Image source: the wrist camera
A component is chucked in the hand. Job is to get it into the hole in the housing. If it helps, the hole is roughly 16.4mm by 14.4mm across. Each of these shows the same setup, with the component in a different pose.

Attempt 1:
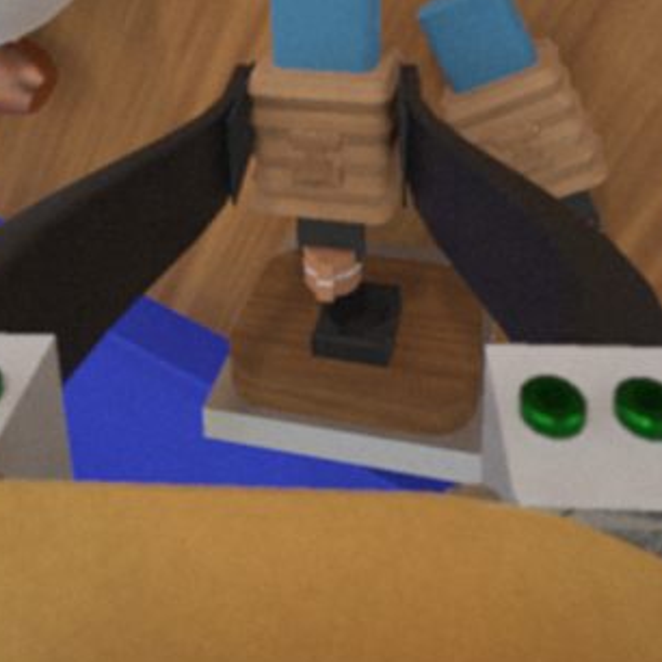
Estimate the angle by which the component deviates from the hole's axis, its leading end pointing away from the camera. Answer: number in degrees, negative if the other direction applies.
0
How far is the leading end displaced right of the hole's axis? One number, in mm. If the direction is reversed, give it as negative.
-6
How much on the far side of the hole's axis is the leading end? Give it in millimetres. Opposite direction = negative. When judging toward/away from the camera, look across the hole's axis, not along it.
3
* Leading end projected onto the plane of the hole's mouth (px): (333,300)

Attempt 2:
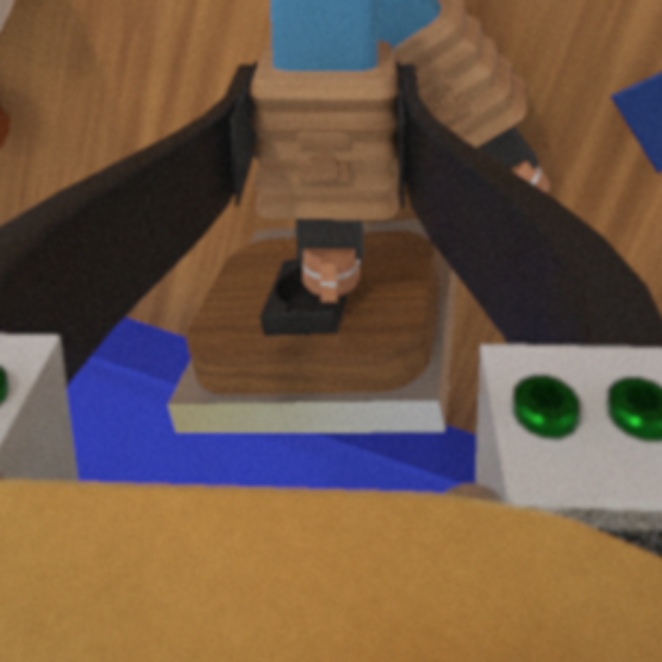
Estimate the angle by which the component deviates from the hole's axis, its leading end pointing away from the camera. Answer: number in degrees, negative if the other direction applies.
4
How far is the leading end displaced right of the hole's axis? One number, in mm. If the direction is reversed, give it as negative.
6
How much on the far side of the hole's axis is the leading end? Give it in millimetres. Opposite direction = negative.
-3
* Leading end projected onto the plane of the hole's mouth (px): (332,283)

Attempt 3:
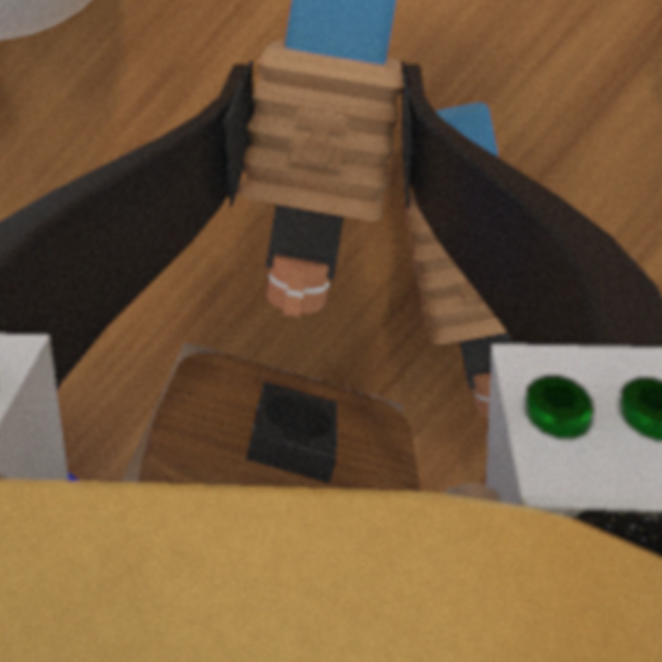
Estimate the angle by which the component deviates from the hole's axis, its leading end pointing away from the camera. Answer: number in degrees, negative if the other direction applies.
2
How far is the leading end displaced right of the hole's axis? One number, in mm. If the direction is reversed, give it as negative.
-7
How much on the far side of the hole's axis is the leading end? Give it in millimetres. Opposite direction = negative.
5
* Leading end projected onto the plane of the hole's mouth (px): (269,394)

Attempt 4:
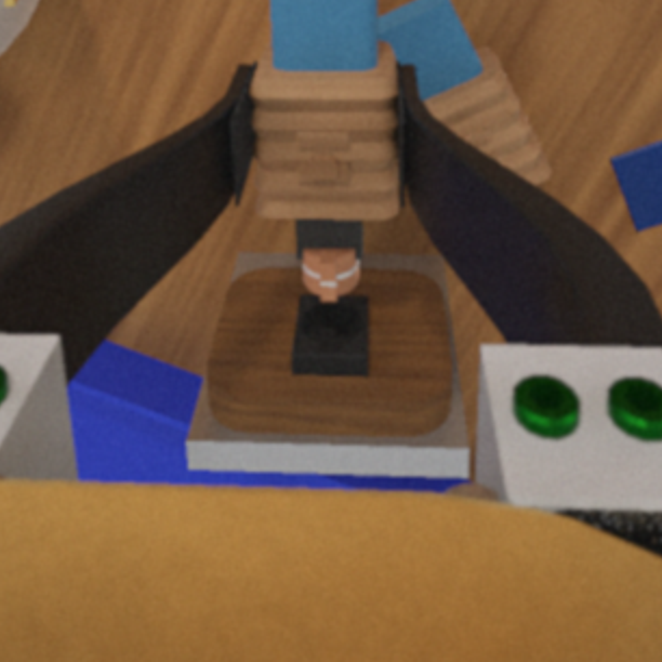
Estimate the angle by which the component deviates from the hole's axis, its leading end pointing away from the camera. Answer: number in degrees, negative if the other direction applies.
0
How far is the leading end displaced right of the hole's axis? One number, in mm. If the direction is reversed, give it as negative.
0
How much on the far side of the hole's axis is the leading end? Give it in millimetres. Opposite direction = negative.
0
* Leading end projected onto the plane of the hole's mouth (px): (331,323)

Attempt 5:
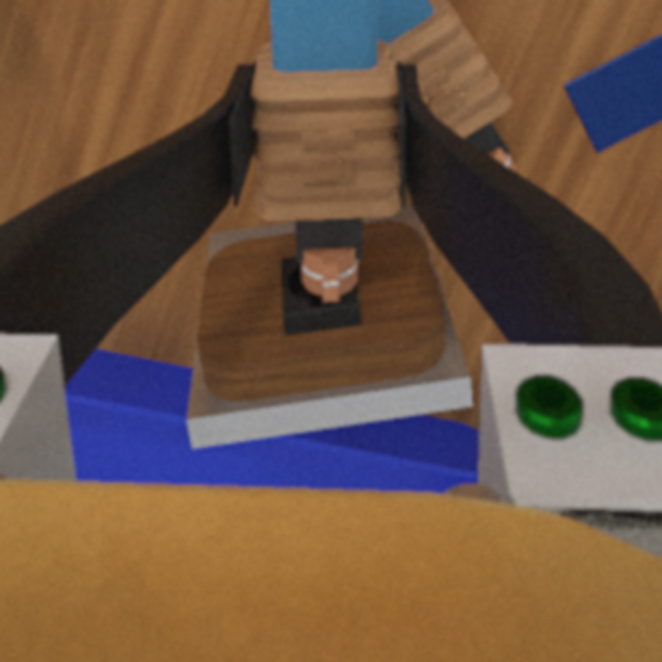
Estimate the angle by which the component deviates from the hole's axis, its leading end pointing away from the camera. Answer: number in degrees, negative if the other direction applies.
0
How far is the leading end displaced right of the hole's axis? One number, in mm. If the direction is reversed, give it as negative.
3
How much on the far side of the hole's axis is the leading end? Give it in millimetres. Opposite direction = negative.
-1
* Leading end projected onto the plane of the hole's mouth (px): (330,281)
